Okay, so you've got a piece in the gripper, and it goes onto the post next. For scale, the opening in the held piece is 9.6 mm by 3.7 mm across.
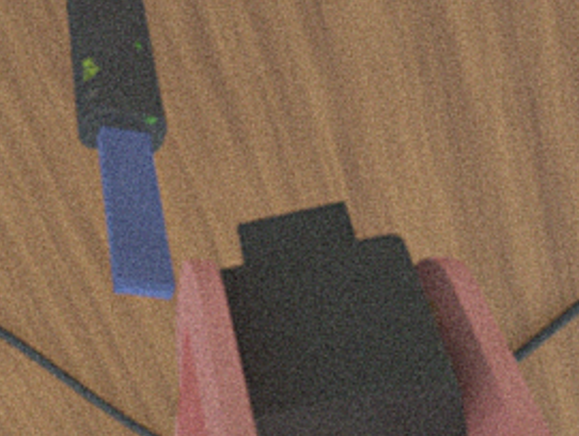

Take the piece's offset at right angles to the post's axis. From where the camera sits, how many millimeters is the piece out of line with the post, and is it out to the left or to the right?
22.0 mm, to the right
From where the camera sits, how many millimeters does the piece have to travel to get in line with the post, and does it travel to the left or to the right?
22.0 mm, to the left
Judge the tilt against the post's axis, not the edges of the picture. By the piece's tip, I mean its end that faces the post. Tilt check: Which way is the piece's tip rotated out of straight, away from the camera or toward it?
The tip is rotated 3° away from the camera.
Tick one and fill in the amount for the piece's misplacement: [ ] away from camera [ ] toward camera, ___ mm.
Toward camera, 17.2 mm
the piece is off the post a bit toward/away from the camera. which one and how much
toward, 17.2 mm
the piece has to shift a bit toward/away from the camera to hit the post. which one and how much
away, 17.2 mm
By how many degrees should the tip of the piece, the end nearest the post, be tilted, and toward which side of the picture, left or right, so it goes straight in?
2° to the left
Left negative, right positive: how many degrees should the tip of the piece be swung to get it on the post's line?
-2°
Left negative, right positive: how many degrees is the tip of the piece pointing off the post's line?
2°
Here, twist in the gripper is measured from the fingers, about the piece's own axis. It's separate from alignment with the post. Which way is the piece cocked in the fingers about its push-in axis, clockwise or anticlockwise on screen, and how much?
anticlockwise, 18°
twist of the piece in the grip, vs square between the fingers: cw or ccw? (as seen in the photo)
ccw
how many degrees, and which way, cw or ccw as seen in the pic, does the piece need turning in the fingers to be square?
18° cw
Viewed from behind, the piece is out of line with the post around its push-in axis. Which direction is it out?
Counterclockwise
